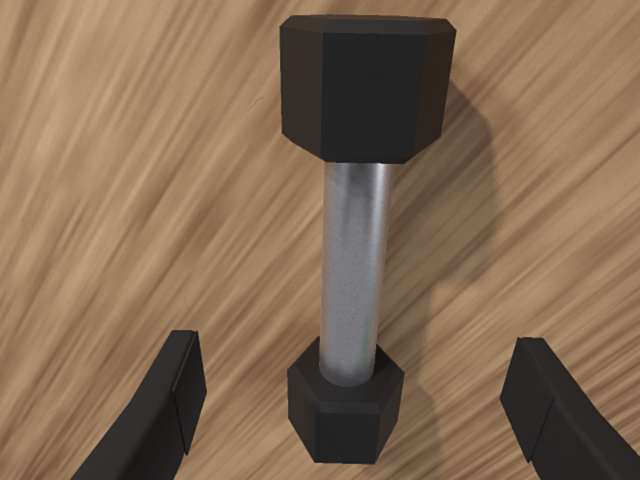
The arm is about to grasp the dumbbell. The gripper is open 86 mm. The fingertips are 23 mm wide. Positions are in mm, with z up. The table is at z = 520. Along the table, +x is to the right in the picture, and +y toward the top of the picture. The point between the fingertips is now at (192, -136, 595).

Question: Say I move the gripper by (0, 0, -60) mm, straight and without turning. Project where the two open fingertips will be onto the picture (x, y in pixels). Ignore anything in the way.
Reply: (239, 255) and (454, 259)

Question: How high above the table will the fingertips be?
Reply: 15 mm

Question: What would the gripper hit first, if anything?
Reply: Nothing
